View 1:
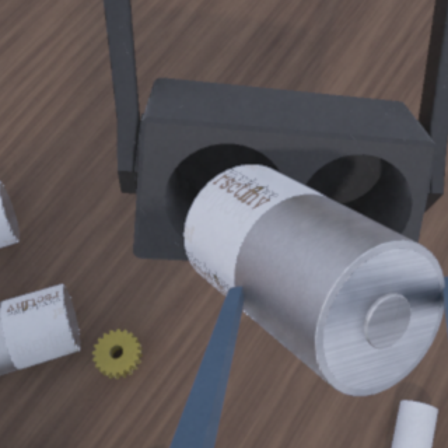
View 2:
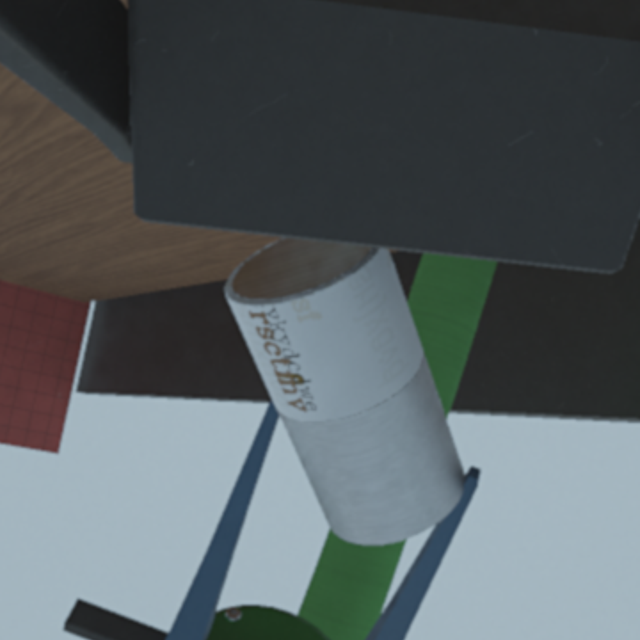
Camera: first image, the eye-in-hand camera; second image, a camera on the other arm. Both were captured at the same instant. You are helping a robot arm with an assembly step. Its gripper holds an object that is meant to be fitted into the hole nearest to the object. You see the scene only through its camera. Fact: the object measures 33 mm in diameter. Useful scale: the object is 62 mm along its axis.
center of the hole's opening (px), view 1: (226, 199)
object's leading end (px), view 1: (243, 225)
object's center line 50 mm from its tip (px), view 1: (353, 298)
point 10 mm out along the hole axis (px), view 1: (227, 215)
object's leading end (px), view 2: (302, 259)
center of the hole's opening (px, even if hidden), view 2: (289, 177)
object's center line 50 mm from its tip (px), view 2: (380, 457)
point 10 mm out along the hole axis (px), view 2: (285, 224)
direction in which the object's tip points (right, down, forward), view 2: [-0.31, -0.81, -0.49]
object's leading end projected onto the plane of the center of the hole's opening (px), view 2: (310, 181)
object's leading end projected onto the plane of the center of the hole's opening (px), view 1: (241, 198)
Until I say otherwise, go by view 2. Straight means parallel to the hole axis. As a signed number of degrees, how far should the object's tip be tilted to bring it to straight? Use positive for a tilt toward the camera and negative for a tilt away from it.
+9°
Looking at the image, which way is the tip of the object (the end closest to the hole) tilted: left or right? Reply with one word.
left
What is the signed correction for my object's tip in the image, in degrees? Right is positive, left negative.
25°
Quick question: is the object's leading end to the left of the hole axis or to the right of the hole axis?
right
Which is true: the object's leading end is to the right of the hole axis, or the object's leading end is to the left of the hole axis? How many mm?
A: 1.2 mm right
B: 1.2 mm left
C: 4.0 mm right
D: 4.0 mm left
C
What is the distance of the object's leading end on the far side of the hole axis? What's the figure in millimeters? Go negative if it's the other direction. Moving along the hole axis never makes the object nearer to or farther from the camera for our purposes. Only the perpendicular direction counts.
-0.9
